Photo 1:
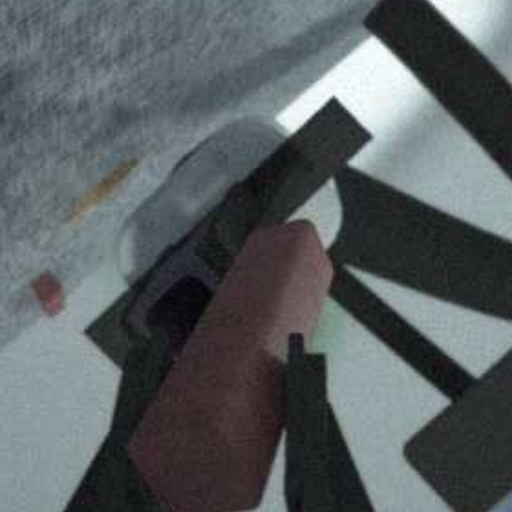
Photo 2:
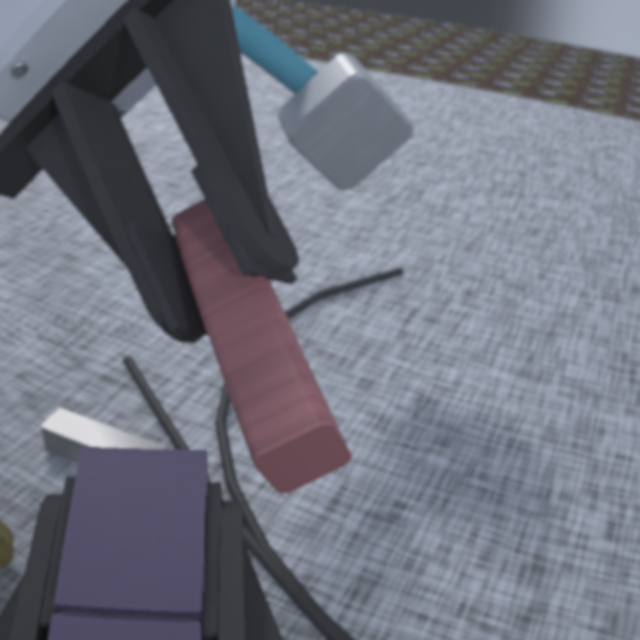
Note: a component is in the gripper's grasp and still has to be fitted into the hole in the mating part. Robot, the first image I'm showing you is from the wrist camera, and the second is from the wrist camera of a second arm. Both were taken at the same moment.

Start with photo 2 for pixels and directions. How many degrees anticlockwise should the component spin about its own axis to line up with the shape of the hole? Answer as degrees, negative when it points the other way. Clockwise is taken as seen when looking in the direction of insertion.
24
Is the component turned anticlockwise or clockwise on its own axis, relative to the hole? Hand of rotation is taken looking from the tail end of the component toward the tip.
clockwise
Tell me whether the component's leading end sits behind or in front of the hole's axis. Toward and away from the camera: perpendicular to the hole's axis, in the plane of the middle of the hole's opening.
in front
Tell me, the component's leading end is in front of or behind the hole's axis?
in front
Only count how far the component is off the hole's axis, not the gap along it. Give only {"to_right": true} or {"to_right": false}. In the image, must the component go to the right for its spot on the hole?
{"to_right": false}
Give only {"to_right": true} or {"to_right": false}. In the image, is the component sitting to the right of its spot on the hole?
{"to_right": true}
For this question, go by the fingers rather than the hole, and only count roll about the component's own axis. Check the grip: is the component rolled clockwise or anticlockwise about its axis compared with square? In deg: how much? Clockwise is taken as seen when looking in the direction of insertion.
21 degrees anticlockwise
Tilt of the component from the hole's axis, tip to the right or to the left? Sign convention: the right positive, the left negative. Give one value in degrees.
16
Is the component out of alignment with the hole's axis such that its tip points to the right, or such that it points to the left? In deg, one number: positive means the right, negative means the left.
16
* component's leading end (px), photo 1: [290, 256]
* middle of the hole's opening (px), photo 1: [192, 322]
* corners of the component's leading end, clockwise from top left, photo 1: [244, 233], [310, 215], [336, 277], [271, 294]
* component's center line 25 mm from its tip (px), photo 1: [265, 312]
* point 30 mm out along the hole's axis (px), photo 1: [171, 371]
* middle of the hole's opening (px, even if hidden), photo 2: [150, 483]
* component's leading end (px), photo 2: [304, 460]
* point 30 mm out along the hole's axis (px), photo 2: [163, 364]
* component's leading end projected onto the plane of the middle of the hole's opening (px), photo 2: [305, 472]
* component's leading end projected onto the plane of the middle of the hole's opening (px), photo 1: [290, 253]
